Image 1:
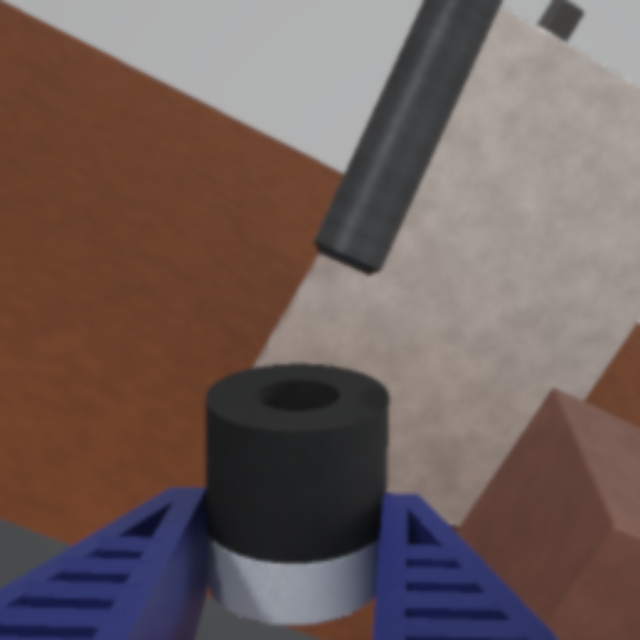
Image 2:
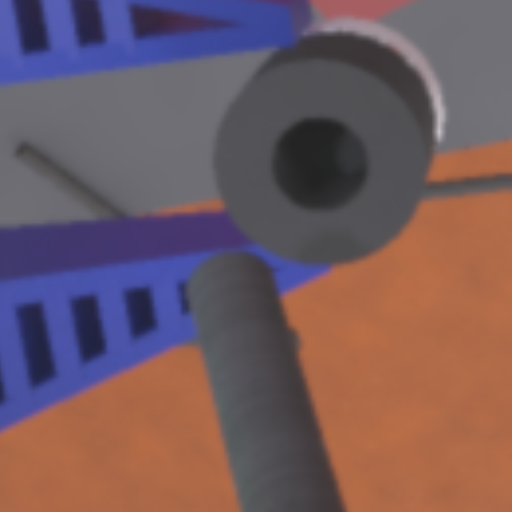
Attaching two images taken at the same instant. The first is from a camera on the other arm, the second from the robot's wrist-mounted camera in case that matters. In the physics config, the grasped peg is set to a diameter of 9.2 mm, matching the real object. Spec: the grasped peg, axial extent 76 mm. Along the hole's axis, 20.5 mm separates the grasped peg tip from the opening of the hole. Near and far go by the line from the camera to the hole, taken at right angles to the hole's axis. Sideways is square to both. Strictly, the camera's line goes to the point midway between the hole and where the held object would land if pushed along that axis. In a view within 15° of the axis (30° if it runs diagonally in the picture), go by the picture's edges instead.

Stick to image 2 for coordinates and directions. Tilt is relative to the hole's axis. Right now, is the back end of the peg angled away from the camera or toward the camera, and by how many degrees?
Away from the camera, 10 degrees
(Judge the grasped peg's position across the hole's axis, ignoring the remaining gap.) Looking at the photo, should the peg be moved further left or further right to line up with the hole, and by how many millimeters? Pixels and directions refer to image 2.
Further right, 2.8 mm
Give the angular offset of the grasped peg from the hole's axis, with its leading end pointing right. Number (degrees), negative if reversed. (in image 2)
-26
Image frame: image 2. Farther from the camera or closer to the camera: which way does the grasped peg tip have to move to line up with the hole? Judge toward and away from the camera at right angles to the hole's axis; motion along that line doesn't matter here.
Closer
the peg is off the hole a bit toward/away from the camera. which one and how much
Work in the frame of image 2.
away, 9.7 mm
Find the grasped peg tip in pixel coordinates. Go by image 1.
[343, 264]
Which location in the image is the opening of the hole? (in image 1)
[298, 394]
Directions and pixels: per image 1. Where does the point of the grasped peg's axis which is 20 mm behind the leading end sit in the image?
[409, 118]
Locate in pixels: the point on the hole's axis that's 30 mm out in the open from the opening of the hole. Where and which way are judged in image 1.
[300, 175]
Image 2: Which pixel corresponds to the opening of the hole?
[320, 164]
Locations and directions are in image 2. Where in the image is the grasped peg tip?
[229, 278]
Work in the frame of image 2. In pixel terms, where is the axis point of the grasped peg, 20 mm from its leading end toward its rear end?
[263, 403]
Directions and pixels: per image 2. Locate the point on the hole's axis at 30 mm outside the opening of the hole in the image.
[281, 240]
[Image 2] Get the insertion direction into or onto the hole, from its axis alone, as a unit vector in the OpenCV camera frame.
[0.00, -0.25, 0.97]
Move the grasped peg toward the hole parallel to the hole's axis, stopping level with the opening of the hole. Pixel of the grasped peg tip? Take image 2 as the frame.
[260, 223]
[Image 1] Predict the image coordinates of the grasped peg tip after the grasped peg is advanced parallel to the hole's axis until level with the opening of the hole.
[340, 419]
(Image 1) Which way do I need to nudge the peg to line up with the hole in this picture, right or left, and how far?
Left, 5.6 mm
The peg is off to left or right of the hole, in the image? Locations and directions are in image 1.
Right
